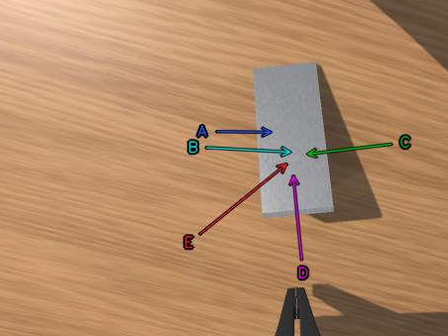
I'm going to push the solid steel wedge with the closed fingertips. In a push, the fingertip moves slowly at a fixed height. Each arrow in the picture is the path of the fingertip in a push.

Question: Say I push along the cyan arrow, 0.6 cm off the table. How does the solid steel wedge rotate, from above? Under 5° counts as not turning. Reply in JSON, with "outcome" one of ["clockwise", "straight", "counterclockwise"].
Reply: {"outcome": "straight"}
